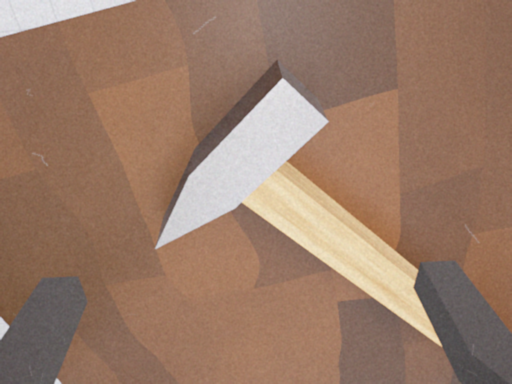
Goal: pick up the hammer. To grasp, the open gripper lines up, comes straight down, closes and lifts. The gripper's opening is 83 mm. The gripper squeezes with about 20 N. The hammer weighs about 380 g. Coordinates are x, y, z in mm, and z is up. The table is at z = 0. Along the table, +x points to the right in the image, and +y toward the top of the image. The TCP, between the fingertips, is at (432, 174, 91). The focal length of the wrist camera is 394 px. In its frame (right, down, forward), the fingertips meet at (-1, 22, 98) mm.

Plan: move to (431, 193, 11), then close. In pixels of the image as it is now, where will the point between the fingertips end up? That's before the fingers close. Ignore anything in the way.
(241, 95)

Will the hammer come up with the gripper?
No
